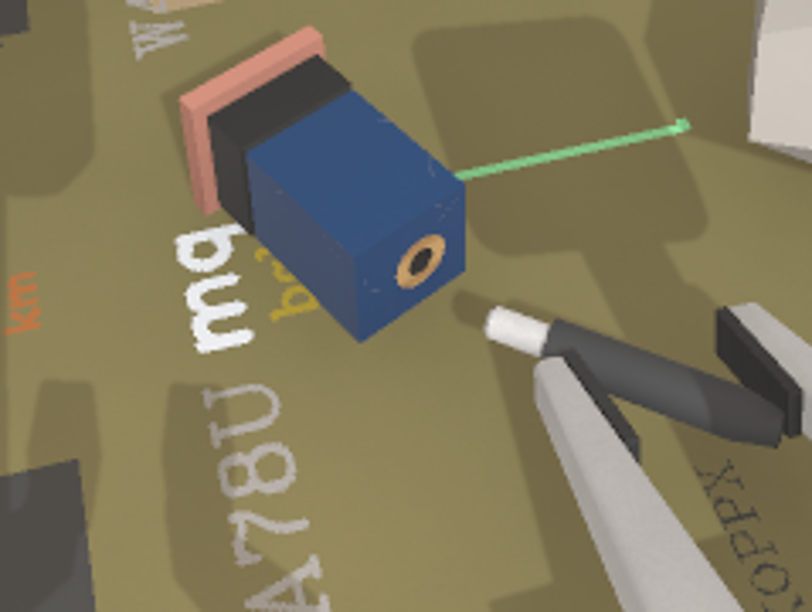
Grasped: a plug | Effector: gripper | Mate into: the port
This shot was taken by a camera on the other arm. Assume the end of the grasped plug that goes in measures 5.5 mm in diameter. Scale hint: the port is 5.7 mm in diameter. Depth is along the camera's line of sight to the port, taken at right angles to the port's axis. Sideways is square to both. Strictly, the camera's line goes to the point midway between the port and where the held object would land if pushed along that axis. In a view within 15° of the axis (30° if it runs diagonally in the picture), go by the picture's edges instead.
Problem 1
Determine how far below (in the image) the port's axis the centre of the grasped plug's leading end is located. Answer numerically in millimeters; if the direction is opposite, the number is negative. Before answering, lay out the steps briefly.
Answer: Tip at [489, 320], port at [420, 261]
Gap along the axis ≈ 17.4 mm
Pushed straight in, it lands at [421, 257]
Its miss has a component of 3.2 px toward the top of the picture
Scale that way ≈ 5.71 px/mm
Offset = 3.2 / 5.71 = 0.6 mm
So: -0.6
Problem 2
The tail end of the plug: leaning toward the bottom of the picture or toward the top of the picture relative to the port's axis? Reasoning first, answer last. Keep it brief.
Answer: Tip at [489, 320]
30 mm back along its center line: [663, 385]
If it were straight, that would be at [621, 443]
The difference has a component of 71.0 px toward the top of the picture
At about 6.4 px/mm, that's 71.0 / 6.4 = 11.1 mm
Its tail end leans asin(11.1 / 30) = 22° that way, so its tip points toward the bottom of the picture
So: up
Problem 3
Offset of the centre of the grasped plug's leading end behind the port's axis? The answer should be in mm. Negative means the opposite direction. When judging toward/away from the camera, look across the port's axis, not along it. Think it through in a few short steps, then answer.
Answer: Tip at [489, 320], port at [420, 261]
Gap along the axis ≈ 17.4 mm
Pushed straight in, it lands at [421, 257]
Its miss has a component of 1.6 px toward the viewer
Scale that way ≈ 2.89 px/mm
Offset = 1.6 / 2.89 = 0.6 mm
So: -0.6
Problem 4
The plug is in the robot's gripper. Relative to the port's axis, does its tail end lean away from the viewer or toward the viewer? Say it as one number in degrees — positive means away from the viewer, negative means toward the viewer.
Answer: +10
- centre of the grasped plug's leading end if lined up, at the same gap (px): [488, 324]
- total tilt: 24°
